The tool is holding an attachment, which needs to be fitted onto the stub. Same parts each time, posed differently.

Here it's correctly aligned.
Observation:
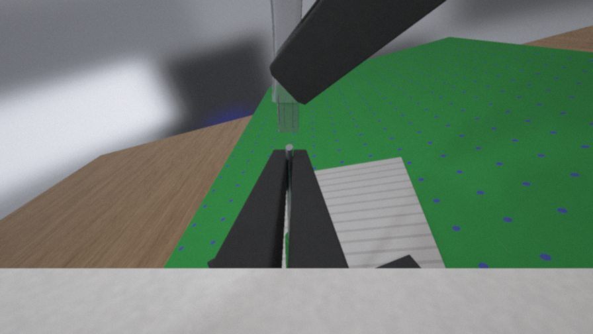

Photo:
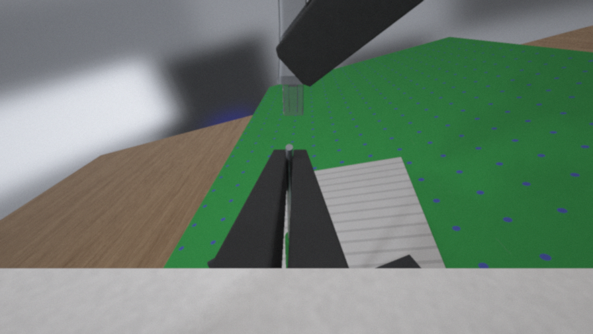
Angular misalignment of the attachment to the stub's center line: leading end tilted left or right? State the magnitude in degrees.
0 degrees
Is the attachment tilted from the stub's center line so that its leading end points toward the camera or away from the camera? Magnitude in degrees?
toward, 1 degree
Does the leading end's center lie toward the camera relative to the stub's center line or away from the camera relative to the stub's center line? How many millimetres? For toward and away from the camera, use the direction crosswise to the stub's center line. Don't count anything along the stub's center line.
away, 5 mm
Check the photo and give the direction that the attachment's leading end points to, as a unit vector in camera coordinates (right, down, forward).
[0.00, 0.86, 0.51]

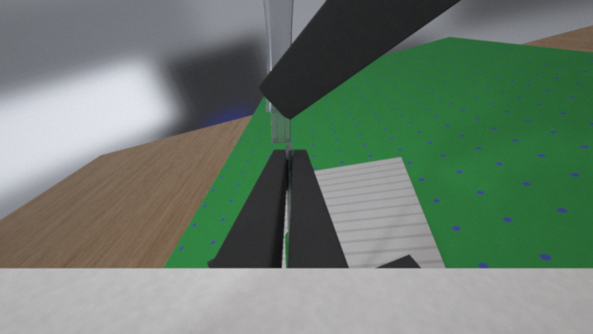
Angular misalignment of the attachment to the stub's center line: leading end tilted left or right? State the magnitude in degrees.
left, 1 degree
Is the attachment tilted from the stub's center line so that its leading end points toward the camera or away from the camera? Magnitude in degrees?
toward, 15 degrees
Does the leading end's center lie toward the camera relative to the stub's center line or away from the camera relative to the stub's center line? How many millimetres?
away, 3 mm
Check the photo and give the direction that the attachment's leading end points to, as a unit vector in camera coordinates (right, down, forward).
[0.00, 0.96, 0.29]

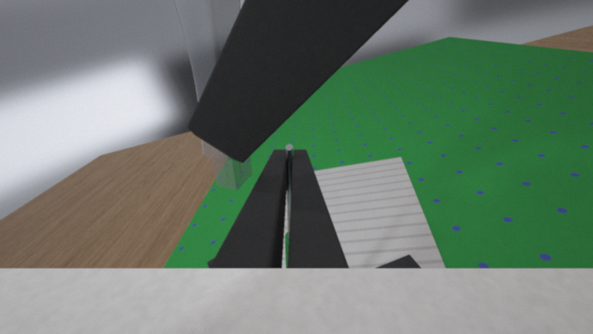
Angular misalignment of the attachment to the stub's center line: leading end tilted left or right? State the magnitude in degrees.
0 degrees
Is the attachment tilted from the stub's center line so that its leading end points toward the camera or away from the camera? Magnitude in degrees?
0 degrees
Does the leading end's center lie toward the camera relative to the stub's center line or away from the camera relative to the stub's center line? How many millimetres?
toward, 20 mm
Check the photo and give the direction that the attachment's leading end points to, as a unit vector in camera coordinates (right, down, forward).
[0.00, 0.85, 0.53]

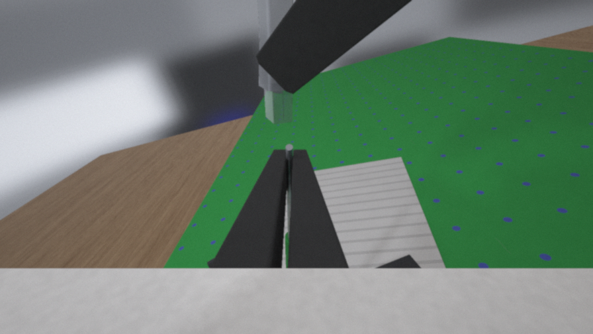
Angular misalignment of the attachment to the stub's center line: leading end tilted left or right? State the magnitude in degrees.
0 degrees
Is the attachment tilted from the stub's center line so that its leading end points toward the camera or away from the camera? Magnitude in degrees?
toward, 4 degrees
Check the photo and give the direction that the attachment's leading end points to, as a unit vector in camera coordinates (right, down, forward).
[0.00, 0.88, 0.47]

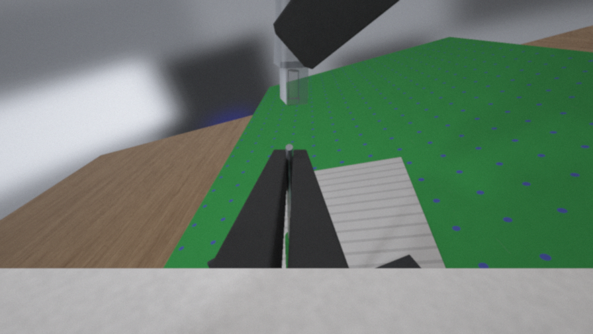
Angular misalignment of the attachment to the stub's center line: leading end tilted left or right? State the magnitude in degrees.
0 degrees
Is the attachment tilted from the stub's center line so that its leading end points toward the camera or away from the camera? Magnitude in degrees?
toward, 2 degrees
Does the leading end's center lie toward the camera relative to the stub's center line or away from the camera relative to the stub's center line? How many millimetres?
toward, 3 mm
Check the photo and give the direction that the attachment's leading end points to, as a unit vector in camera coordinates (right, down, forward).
[0.00, 0.87, 0.50]
